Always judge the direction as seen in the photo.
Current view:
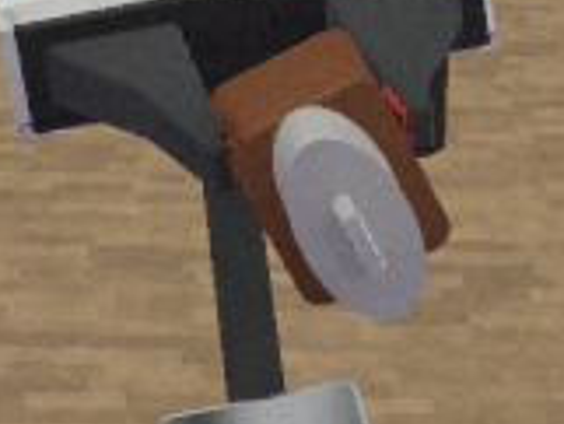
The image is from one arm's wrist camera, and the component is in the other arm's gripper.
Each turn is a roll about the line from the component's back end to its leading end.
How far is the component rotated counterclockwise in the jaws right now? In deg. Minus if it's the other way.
18
